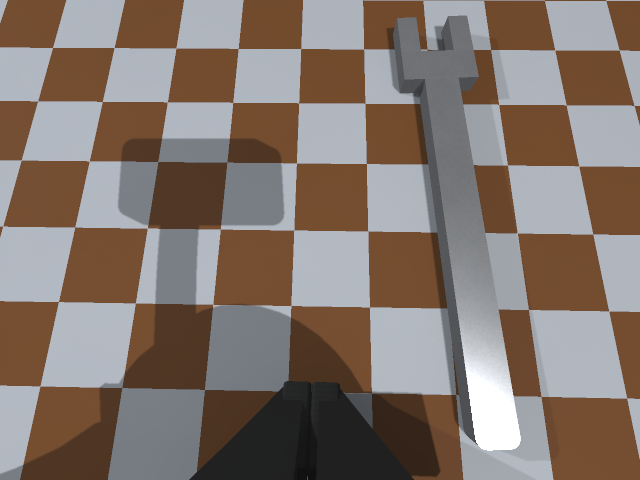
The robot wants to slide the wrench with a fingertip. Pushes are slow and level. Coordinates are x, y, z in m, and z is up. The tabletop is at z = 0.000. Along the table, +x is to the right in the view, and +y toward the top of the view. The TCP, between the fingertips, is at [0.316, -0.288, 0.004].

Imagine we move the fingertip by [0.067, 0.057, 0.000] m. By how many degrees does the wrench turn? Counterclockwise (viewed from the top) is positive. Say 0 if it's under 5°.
20

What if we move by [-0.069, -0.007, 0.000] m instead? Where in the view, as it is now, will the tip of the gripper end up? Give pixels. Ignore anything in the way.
[109, 413]

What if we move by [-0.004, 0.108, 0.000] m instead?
[304, 118]

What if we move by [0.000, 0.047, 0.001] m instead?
[312, 258]

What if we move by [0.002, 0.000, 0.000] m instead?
[317, 392]
